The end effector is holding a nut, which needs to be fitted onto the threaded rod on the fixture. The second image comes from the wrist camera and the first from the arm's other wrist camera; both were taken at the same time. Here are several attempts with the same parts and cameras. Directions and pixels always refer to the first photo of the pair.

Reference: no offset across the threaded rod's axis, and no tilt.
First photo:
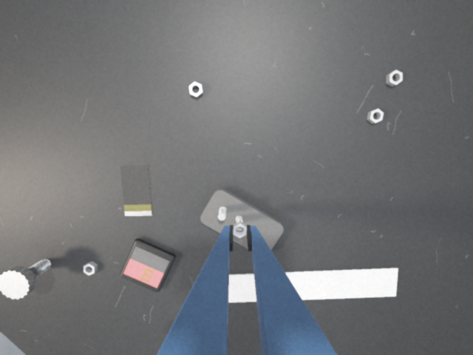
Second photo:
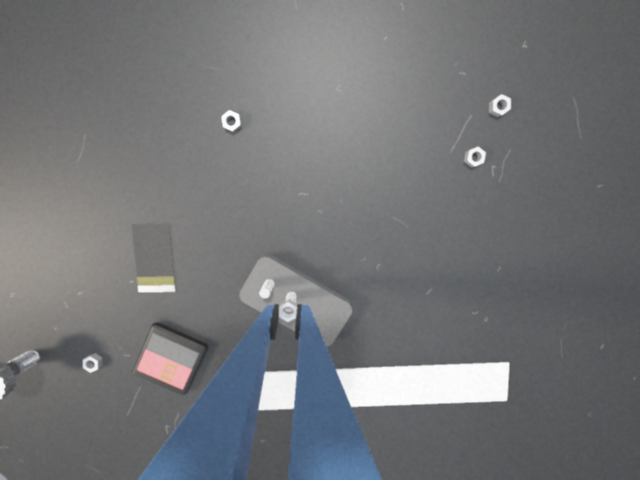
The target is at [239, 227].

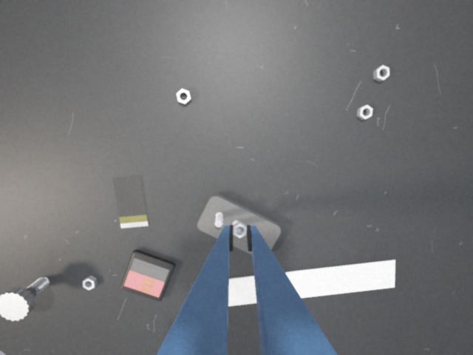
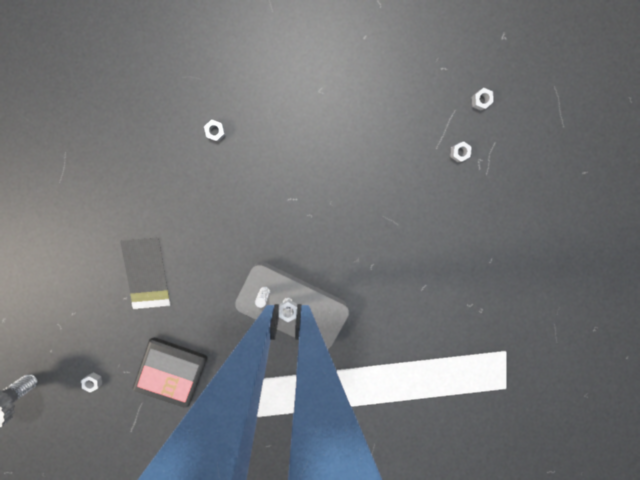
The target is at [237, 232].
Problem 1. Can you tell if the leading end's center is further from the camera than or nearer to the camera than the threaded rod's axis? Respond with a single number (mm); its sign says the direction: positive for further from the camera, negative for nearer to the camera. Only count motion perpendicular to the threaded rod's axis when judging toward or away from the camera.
-3.8

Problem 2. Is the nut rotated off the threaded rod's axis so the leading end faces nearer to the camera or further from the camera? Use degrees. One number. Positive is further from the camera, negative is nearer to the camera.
1
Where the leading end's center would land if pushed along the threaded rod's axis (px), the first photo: [239, 227]
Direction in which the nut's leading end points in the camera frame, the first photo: [0.00, -0.16, 0.99]

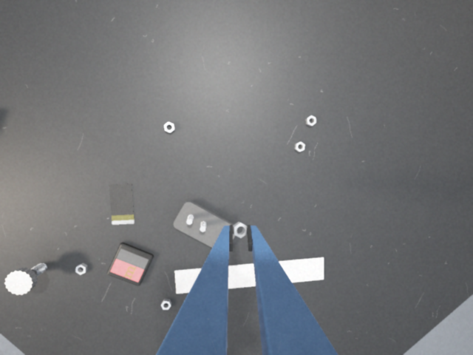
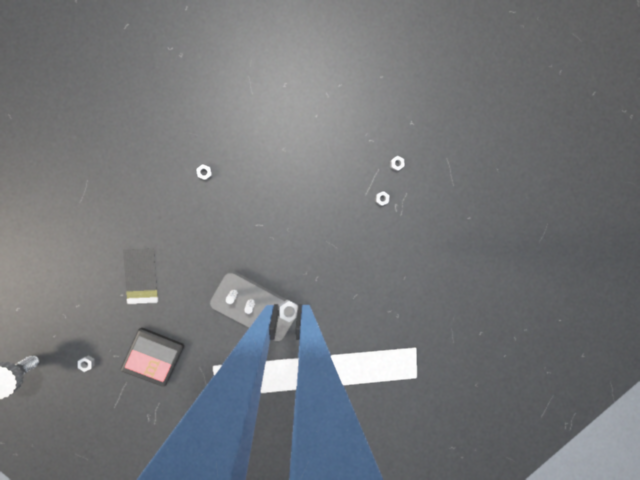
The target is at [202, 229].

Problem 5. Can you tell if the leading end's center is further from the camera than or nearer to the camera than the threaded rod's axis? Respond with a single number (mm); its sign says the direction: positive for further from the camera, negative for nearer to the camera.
-16.7
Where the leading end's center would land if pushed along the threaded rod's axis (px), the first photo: [230, 209]
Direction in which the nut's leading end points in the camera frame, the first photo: [-0.27, 0.00, 0.96]

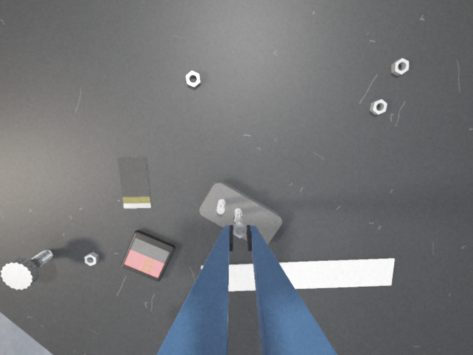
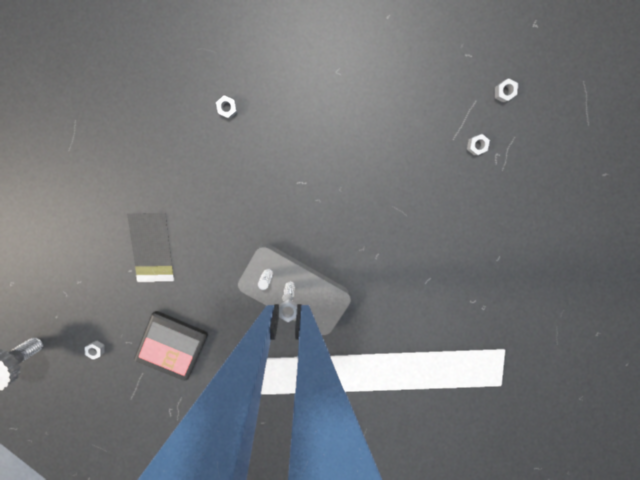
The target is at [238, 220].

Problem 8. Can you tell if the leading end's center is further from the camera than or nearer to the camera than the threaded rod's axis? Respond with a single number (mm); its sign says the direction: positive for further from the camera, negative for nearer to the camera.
4.7
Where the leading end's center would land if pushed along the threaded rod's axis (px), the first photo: [239, 226]
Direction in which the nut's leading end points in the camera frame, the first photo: [0.00, -0.11, 0.99]

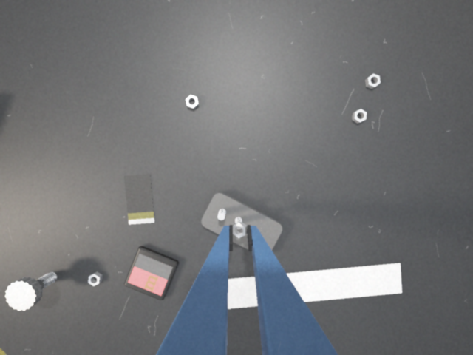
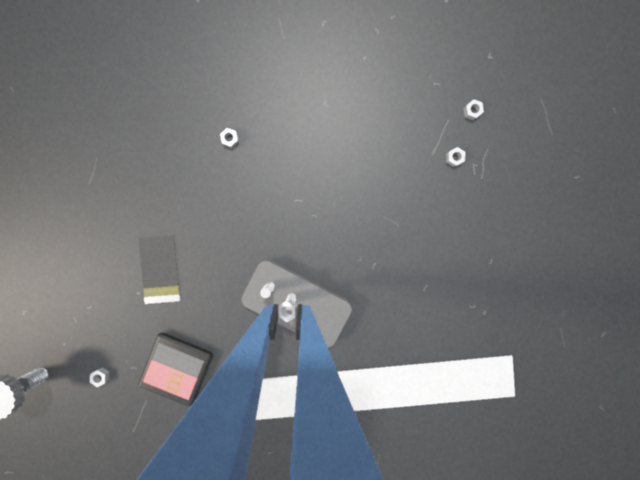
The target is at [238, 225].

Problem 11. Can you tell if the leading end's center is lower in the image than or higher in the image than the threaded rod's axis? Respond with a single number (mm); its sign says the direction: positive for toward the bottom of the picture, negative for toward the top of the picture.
-0.1

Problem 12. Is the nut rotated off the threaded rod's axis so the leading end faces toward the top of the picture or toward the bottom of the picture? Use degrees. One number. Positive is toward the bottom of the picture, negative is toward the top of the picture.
-1
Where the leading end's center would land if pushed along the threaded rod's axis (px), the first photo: [240, 225]
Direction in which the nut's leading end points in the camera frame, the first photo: [0.33, -0.08, 0.94]
